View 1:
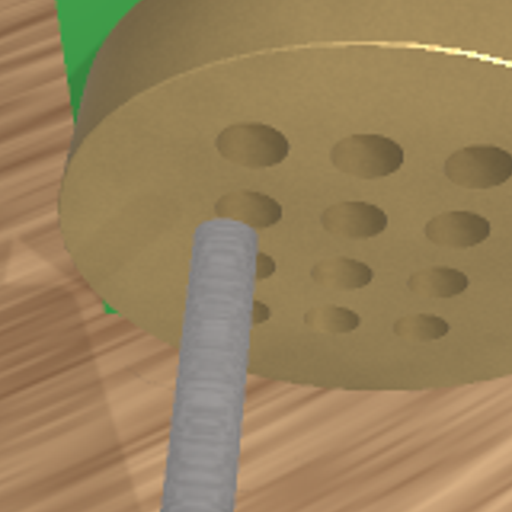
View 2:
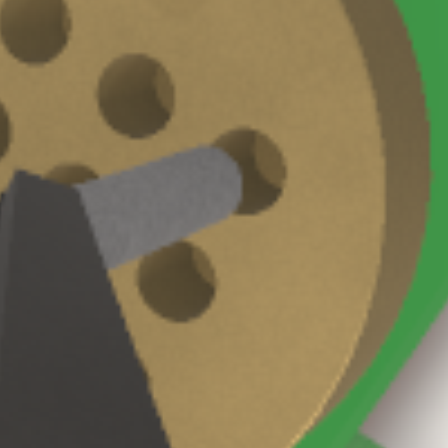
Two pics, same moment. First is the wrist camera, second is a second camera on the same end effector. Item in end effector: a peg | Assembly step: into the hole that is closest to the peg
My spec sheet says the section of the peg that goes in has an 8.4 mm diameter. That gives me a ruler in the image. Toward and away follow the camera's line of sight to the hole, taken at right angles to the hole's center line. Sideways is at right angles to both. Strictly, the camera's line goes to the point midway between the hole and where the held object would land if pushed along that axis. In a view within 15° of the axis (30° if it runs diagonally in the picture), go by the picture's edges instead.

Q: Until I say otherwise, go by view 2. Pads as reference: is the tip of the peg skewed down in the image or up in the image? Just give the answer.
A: down

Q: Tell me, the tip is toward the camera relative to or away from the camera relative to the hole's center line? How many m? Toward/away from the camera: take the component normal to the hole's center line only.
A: 0.002 m toward

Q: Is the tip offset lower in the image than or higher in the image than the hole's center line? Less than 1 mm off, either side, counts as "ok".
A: ok

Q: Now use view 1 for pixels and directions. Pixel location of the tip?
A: x=226, y=236

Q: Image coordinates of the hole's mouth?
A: x=252, y=145

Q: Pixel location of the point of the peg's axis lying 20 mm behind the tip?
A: x=211, y=376

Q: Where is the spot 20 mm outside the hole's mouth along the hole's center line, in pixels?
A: x=238, y=267

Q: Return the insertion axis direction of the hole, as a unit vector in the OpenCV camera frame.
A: [0.12, -0.79, 0.60]

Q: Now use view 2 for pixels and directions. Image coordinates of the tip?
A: x=206, y=184

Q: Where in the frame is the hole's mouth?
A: x=243, y=171

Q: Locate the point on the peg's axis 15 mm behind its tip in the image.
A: x=141, y=209

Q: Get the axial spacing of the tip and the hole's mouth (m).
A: 0.016

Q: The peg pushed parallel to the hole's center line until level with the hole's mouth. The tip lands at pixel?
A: x=259, y=162

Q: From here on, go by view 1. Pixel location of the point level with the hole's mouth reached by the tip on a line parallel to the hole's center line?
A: x=238, y=140

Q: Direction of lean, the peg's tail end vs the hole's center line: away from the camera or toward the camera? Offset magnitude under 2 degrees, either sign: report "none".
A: none

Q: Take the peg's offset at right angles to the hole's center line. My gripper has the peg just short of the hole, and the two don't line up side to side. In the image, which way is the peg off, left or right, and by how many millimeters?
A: Left, 2 mm

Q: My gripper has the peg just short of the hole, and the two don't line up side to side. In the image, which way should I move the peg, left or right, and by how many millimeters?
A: Right, 2 mm
